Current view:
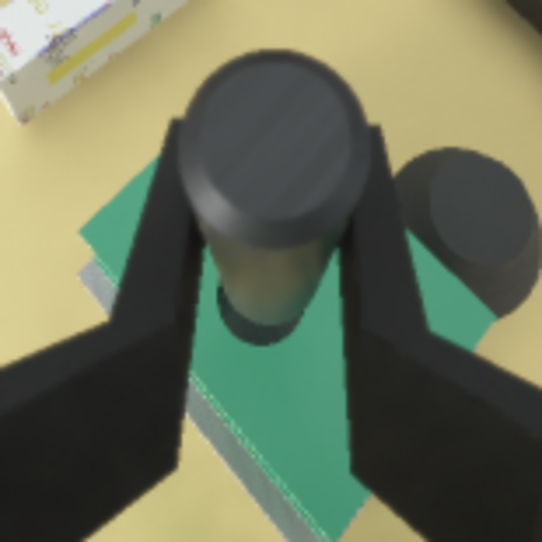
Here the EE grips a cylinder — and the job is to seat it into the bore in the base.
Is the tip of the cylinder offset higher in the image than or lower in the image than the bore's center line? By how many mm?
0.0 mm
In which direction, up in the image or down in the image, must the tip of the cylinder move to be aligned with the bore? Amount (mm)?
0.0 mm
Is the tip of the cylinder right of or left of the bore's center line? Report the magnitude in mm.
0.8 mm right
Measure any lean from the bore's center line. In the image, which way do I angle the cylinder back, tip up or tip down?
Tip down
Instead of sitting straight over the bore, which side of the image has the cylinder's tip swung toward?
Right
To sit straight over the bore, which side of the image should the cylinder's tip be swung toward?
Left
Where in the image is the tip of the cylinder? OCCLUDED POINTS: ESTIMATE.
(270, 268)
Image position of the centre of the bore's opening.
(262, 293)
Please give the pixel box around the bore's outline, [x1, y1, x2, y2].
[216, 244, 306, 345]
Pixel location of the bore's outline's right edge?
(307, 294)
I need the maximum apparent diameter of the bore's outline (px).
101
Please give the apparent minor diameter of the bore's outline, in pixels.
90
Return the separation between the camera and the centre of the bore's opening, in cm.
19.8 cm
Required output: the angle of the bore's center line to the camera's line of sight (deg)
9
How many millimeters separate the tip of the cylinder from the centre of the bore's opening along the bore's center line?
Hard to tell from nearly end-on: roughly 21 to 42 mm. A side view would settle it.
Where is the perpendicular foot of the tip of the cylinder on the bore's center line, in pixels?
(266, 269)
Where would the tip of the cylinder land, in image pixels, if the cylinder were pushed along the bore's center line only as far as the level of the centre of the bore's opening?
(266, 293)
